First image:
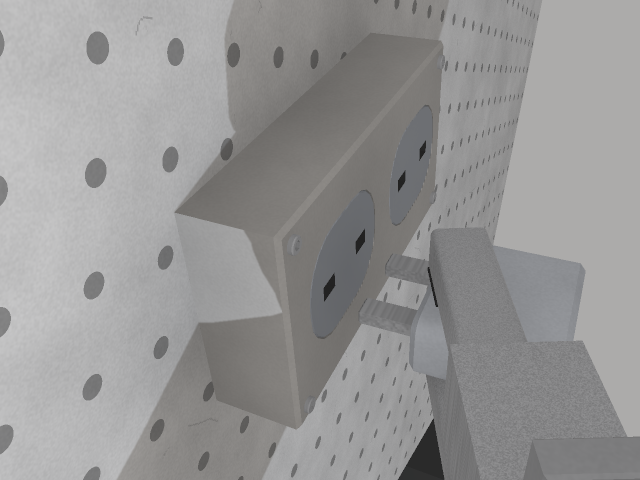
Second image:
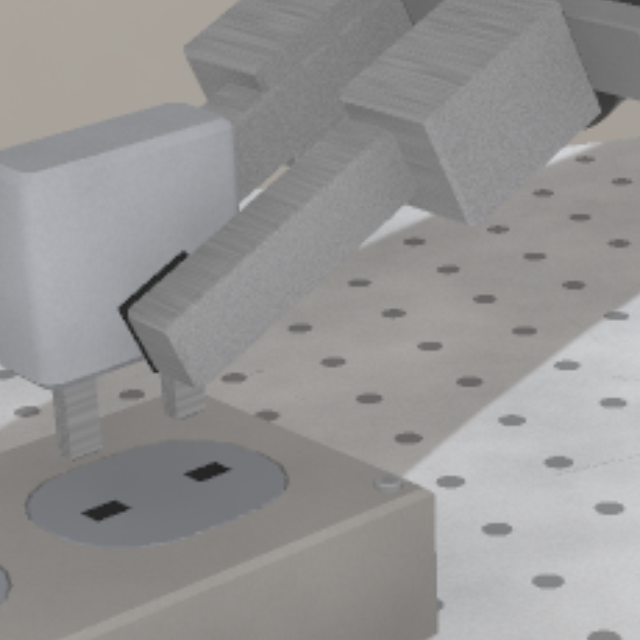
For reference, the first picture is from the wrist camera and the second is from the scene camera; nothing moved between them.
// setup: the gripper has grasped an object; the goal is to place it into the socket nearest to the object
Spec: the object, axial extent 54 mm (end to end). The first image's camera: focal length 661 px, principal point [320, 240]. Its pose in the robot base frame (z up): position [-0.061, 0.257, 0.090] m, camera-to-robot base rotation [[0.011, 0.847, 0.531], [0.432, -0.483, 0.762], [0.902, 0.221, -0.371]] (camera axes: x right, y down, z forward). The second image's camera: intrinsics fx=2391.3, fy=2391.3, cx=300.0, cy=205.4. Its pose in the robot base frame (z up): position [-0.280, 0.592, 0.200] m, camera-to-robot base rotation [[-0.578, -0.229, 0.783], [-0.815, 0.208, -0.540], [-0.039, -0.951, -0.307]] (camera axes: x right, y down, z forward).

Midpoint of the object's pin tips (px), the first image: [375, 286]
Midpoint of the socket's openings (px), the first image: [345, 263]
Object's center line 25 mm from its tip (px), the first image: [462, 306]
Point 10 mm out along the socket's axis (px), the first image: [378, 271]
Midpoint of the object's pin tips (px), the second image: [133, 433]
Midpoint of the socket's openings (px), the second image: [157, 491]
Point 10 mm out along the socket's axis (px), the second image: [154, 437]
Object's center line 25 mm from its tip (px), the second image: [120, 298]
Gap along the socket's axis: 9.1 mm
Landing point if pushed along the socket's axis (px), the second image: [137, 481]
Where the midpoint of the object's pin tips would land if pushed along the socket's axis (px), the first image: [346, 278]

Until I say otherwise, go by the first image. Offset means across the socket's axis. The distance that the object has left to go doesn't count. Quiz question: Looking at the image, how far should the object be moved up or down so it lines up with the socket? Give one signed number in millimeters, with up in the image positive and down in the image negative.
+4.1 mm

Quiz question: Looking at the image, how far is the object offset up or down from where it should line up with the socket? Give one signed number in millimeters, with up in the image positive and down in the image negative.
-4.1 mm

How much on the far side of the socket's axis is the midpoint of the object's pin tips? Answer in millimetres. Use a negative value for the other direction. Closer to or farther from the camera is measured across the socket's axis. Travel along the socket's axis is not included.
3.9

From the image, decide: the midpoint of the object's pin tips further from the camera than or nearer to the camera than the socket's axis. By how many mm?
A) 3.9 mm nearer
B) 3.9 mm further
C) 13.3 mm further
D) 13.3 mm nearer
B

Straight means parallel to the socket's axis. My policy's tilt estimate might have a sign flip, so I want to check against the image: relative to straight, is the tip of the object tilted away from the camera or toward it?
The tip is tilted toward the camera.

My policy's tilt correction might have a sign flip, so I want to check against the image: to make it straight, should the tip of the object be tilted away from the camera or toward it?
The tip should be tilted away from the camera.

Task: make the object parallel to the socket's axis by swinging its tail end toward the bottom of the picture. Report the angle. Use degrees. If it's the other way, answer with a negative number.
1
